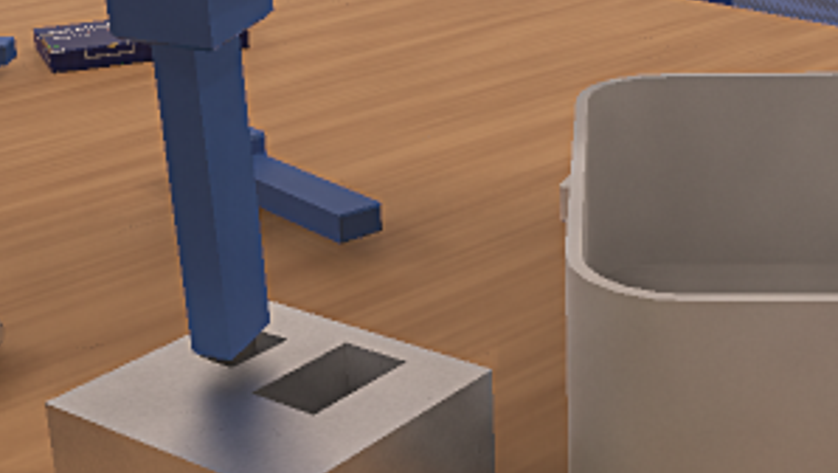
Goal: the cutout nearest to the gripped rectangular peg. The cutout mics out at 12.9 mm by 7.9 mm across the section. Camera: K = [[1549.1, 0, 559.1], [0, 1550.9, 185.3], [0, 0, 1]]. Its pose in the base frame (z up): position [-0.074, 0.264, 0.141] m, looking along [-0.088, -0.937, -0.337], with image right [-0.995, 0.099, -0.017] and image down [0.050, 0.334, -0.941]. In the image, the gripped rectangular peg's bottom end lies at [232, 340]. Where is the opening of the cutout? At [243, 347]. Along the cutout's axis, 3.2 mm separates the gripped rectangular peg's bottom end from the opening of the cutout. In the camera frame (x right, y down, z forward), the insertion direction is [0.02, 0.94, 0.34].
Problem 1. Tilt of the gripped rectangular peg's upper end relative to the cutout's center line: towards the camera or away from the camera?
Towards
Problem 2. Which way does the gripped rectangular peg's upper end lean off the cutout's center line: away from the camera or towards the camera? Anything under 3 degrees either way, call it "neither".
Towards
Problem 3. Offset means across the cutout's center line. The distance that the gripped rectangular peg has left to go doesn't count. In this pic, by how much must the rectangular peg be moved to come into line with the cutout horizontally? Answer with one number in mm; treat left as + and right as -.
-2 mm
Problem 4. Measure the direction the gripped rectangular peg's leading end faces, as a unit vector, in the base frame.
[0.00, -0.11, -0.99]
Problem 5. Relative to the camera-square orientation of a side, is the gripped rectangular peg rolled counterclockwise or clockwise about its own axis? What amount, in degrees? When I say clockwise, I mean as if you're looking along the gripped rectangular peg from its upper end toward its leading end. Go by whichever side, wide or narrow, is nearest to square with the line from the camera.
Clockwise, 35 degrees
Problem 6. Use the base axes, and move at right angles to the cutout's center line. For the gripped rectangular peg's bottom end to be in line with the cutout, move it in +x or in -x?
-x
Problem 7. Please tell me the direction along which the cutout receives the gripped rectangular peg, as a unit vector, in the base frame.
[0.00, 0.00, -1.00]
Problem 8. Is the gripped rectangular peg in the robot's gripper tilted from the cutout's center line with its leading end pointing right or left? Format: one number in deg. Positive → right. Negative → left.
+1
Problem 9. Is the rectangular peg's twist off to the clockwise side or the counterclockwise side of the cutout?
counterclockwise
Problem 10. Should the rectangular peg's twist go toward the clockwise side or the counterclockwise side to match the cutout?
clockwise
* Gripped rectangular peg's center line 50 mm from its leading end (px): [197, 56]
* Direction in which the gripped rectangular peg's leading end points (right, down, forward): [0.01, 0.90, 0.44]
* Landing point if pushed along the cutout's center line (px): [234, 358]
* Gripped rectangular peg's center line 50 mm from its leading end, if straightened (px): [203, 45]
